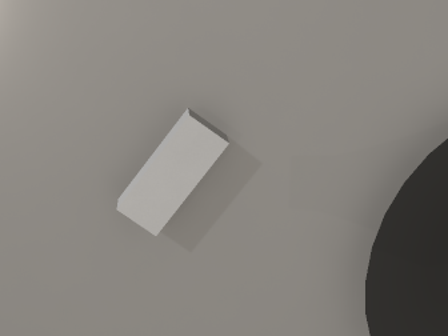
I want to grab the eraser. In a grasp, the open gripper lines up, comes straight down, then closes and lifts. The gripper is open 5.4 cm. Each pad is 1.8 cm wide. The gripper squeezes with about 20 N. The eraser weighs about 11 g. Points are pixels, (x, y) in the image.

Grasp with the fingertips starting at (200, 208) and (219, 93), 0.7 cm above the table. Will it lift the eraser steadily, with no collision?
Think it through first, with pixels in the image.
Way in: clear.
The fingers overlap it by 0.5 cm from their tips.
They meet a corner or a slope.
That's too steep for friction to hold.
Answer: No
